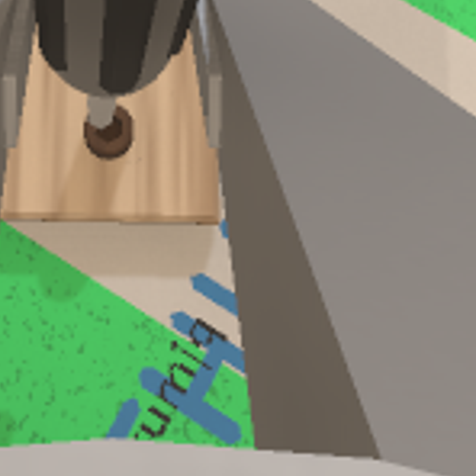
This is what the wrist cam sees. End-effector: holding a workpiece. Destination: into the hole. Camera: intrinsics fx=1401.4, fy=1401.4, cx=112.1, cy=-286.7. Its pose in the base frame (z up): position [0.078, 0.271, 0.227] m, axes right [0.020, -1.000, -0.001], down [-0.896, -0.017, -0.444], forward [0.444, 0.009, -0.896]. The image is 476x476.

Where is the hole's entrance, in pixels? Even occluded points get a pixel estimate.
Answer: [108, 127]

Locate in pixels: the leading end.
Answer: [100, 115]

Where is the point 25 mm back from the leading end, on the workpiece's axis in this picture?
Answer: [103, 85]

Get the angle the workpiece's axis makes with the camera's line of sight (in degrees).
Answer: 8.6

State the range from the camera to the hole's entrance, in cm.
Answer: 22.0 cm

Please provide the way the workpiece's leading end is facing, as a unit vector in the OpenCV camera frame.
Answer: [-0.02, 0.42, 0.91]

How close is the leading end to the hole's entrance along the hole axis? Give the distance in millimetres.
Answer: Hard to tell when looking along the axis: about 5 to 28 mm. A look from the side would help.

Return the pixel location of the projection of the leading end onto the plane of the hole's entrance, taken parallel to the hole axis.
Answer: [100, 127]

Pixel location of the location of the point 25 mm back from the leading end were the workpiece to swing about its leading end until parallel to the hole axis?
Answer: [98, 79]

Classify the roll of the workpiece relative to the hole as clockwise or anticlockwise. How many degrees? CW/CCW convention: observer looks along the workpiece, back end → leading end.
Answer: Can't tell exactly from this view: probably between 19.0° clockwise and 11.0° anticlockwise. I'd look again from closer, or from another side.

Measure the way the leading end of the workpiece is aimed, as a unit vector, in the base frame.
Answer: [0.03, 0.02, -1.00]

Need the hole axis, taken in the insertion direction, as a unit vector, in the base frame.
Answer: [0.00, 0.00, -1.00]

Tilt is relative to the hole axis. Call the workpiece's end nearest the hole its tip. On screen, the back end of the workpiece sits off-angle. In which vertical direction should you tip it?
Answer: Up

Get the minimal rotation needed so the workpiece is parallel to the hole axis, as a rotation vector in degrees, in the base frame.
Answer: [-1, 2, 0]

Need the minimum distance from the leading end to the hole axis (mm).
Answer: 1.2
